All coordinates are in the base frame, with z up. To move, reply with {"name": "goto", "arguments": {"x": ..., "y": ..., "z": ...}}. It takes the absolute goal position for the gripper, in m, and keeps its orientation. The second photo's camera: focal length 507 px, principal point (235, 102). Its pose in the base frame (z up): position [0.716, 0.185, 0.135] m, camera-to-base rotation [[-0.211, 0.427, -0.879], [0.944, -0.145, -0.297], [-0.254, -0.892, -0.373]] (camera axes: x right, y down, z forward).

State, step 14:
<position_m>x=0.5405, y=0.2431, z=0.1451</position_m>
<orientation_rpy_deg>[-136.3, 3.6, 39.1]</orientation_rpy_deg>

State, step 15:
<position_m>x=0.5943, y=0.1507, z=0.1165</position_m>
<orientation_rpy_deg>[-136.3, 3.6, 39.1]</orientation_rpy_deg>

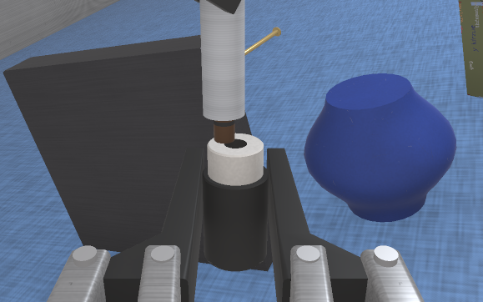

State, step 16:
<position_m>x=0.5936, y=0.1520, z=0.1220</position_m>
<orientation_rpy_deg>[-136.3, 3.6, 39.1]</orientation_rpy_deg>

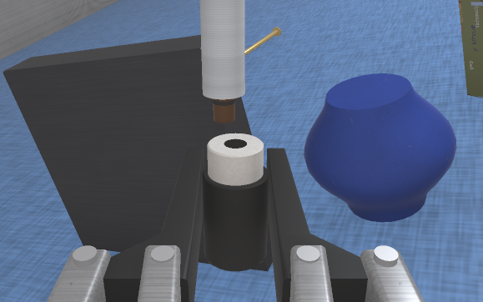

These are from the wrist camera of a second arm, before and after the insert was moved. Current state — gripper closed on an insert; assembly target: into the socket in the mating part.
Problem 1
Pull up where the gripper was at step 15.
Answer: x=0.5943, y=0.1507, z=0.1165

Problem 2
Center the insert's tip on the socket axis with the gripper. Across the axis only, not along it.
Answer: {"name": "goto", "arguments": {"x": 0.5951, "y": 0.1553, "z": 0.1214}}

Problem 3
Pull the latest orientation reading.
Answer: [-136.3, 3.6, 39.1]
